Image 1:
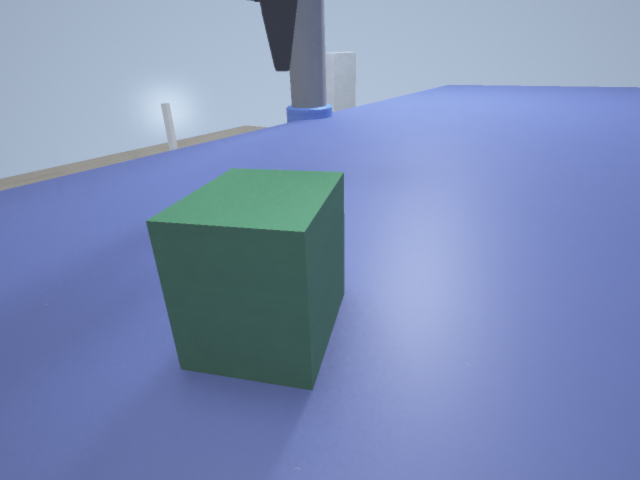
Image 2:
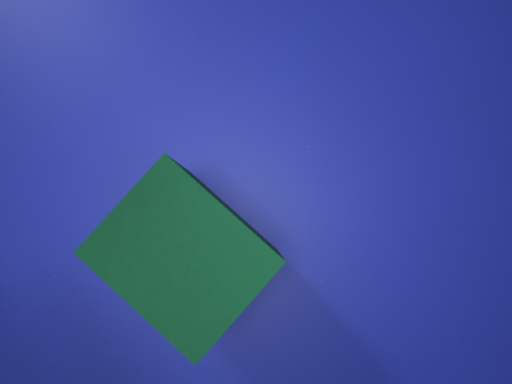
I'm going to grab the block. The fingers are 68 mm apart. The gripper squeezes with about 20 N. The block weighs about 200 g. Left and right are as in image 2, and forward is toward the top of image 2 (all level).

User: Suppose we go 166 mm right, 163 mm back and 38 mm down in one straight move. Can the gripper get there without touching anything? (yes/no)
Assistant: yes
